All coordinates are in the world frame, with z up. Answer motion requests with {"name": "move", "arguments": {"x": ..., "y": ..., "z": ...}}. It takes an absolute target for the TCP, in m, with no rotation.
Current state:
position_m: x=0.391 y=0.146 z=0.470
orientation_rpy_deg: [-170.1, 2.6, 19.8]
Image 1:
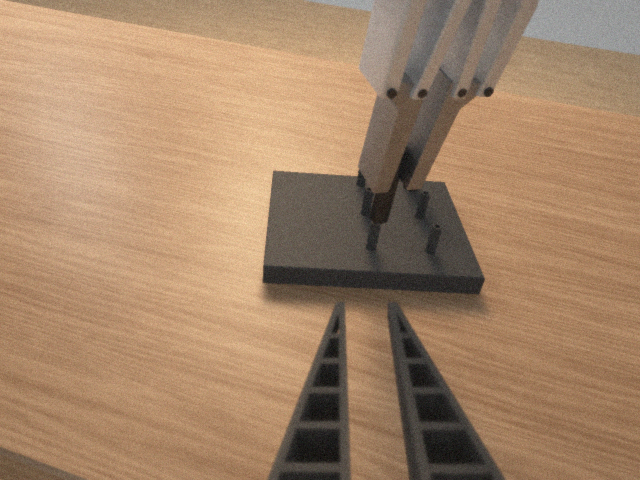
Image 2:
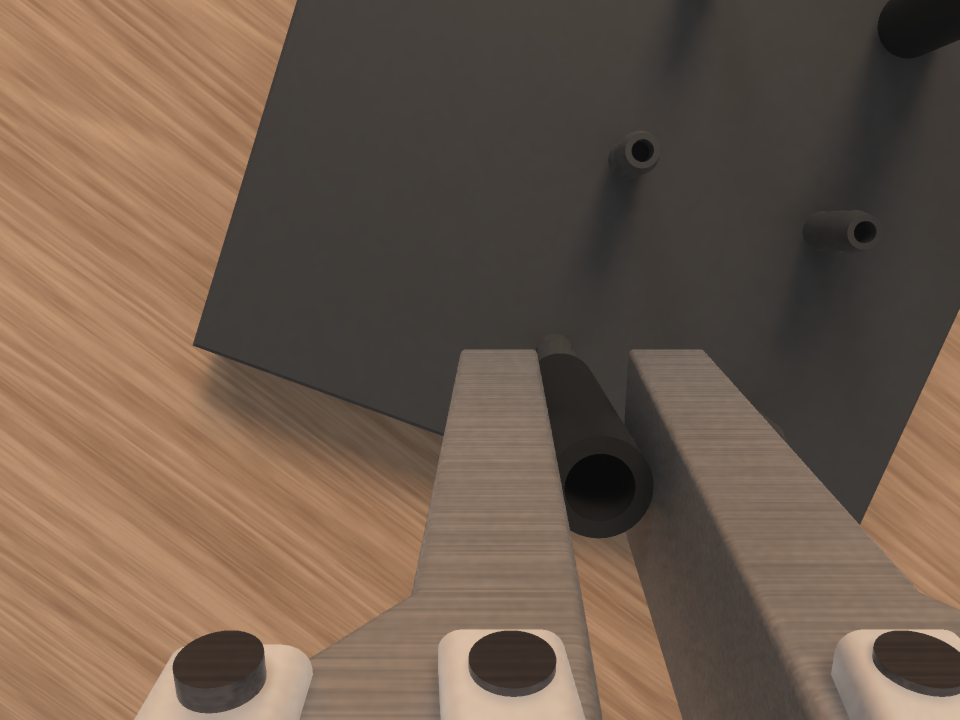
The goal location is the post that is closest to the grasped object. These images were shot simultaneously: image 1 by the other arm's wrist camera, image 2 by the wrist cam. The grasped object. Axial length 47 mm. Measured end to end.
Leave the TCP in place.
{"name": "move", "arguments": {"x": 0.391, "y": 0.146, "z": 0.470}}
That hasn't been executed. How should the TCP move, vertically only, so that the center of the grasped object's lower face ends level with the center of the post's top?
{"name": "move", "arguments": {"x": 0.391, "y": 0.146, "z": 0.466}}
